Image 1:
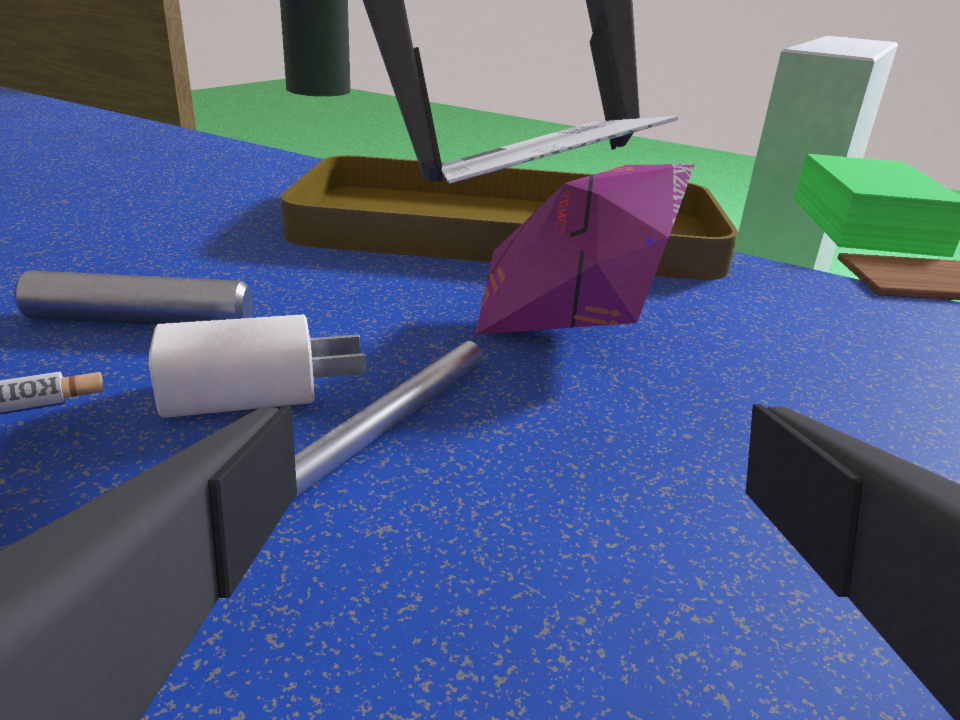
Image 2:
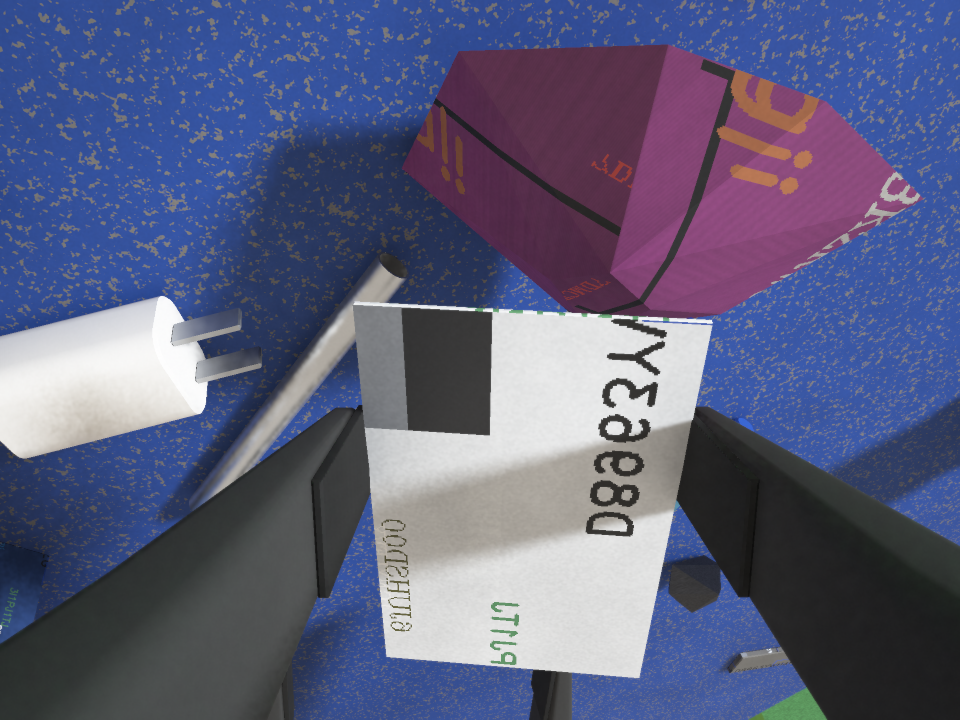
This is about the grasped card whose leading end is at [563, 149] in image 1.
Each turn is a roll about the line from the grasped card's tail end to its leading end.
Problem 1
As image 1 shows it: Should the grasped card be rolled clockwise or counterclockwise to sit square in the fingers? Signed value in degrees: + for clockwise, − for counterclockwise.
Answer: +4.9

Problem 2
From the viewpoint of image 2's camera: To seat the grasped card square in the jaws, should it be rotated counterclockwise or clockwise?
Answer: counterclockwise

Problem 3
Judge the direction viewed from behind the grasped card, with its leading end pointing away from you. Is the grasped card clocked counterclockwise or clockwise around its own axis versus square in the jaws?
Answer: clockwise

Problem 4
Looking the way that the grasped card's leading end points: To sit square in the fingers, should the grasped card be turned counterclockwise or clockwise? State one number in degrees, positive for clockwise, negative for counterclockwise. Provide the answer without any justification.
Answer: -4.9
